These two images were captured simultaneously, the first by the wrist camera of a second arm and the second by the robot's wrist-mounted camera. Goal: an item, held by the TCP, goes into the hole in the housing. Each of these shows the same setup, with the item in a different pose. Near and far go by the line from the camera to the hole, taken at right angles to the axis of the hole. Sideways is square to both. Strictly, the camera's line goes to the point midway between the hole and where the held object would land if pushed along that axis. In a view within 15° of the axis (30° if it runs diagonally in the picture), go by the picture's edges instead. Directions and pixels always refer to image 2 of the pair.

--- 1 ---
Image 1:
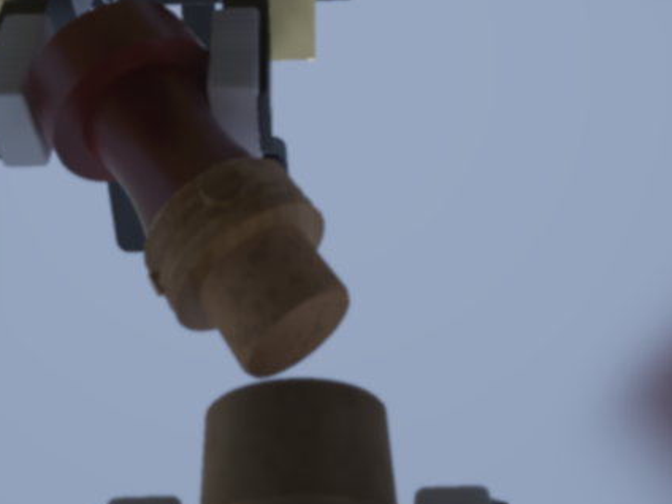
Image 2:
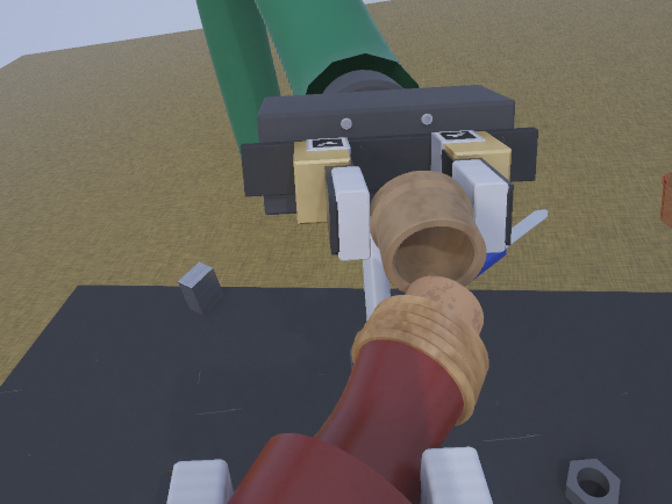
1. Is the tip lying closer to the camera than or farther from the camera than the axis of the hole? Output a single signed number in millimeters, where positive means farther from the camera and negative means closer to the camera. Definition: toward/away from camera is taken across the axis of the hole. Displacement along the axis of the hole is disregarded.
+8
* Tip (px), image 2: [445, 305]
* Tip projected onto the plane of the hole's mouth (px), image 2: [436, 281]

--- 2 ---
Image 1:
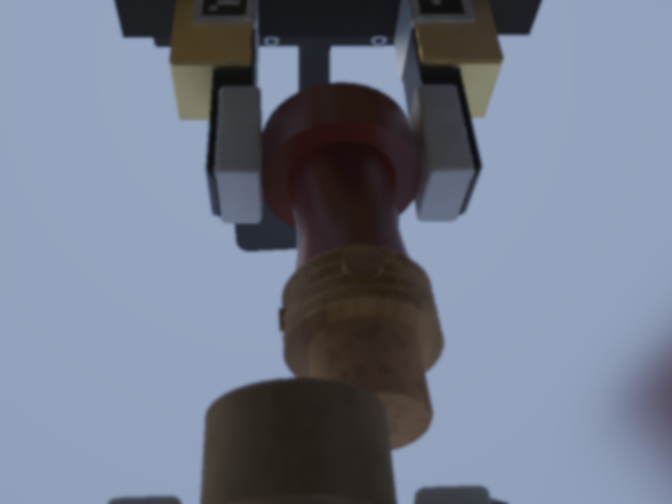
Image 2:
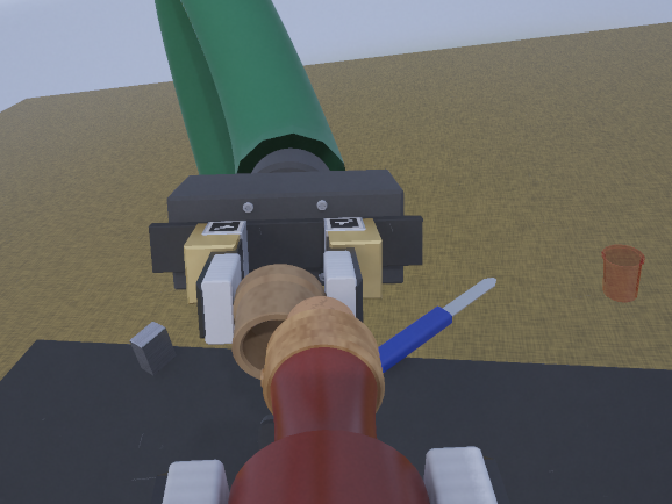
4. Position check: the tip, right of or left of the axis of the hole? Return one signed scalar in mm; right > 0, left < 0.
+13
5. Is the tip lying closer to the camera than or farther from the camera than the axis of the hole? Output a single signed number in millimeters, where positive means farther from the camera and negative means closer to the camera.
-12
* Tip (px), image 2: [321, 325]
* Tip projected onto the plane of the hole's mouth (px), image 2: [320, 320]

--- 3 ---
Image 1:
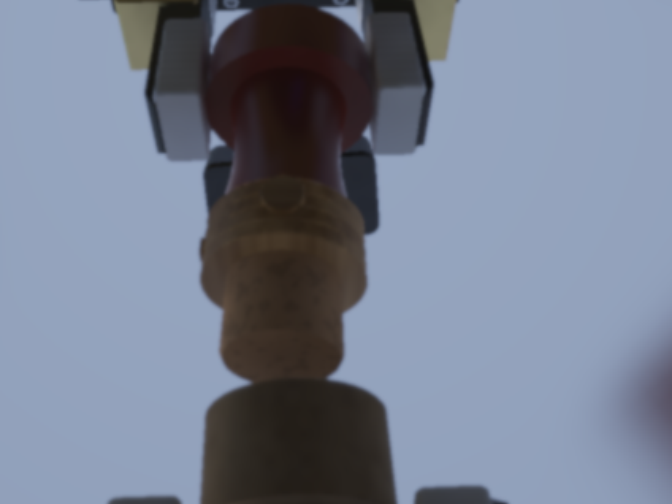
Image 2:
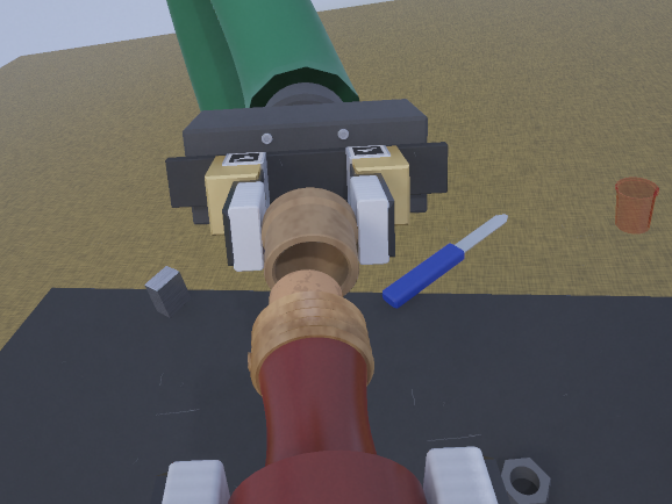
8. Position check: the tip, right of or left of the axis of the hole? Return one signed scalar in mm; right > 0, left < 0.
-2
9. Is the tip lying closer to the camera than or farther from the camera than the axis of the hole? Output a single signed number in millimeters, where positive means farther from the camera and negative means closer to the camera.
+1
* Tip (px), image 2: [305, 296]
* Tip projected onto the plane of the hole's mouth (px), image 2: [304, 276]

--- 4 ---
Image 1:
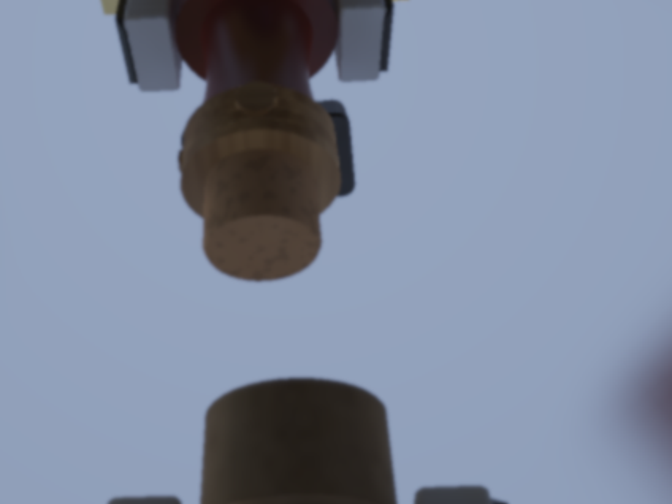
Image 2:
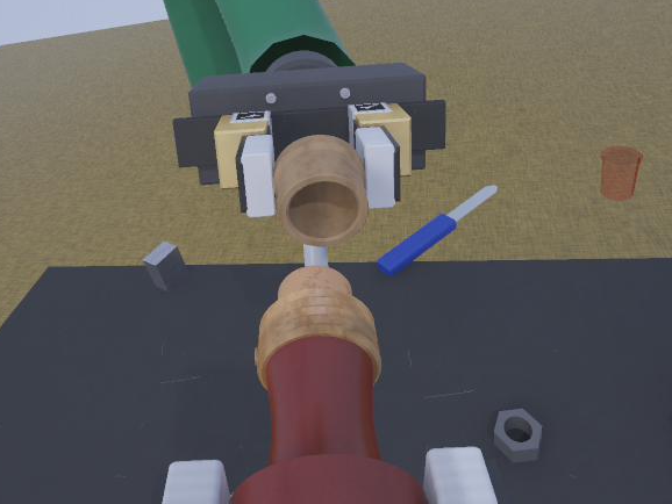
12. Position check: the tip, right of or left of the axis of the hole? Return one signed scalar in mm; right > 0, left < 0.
-5
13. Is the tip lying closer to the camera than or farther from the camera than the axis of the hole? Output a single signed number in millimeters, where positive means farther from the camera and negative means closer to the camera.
+9
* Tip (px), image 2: [314, 291]
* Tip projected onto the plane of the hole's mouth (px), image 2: [309, 237]
